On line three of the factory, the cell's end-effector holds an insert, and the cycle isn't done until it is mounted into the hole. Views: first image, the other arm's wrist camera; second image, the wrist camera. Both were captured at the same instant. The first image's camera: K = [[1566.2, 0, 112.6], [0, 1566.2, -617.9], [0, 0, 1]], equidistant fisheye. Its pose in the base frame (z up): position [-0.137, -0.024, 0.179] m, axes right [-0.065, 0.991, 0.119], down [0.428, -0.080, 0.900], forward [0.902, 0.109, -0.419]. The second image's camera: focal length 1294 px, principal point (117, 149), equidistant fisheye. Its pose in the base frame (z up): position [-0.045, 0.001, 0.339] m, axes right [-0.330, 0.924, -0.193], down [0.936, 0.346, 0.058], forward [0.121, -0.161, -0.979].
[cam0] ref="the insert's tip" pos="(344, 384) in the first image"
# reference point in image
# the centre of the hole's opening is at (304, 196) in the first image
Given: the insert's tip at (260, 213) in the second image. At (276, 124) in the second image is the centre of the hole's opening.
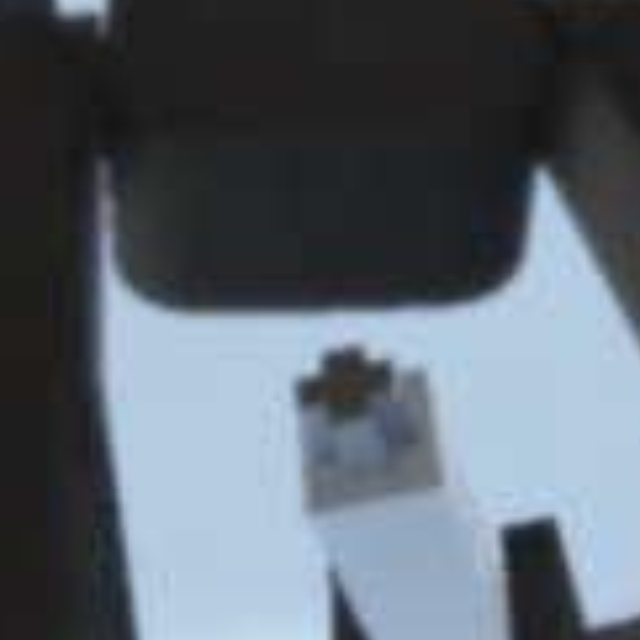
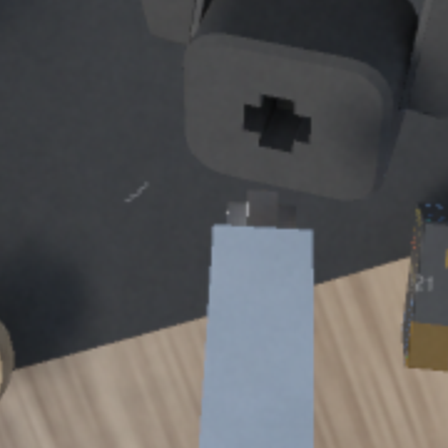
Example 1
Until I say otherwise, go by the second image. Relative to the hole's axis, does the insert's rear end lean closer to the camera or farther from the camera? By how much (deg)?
Closer, 3°

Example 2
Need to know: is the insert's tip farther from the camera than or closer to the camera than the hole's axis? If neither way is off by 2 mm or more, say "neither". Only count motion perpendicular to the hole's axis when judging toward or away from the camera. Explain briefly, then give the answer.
The second image: tip at (260, 213), hole at (276, 124)
The first image: tip at (344, 384), hole at (304, 196)
Let g be the gap along the axis, d the offset away from the second image's camera, and s the offset to the right in the second image
s ≈ 2.2 mm
In the second image it looks 9.3 mm out along the axis: 0.69 g + 0.72 d - 0.01 s = 9.3
In the first image it looks 13.5 mm out along the axis: 0.71 g - 0.67 d - 0.22 s = 13.5
Solving: g = 16.8 mm, d = -3.1 mm
Final answer: Closer

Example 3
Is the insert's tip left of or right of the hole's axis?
Right

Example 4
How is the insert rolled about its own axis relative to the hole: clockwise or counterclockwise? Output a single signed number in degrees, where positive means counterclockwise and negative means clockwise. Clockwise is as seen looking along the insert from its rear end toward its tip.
-3

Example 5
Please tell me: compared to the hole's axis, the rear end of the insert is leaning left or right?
Right
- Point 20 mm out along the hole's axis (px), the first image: (298, 386)
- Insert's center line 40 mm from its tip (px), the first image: (450, 630)
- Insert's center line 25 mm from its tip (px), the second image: (254, 409)
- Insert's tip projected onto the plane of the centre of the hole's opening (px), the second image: (302, 113)
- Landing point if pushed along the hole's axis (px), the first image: (354, 222)
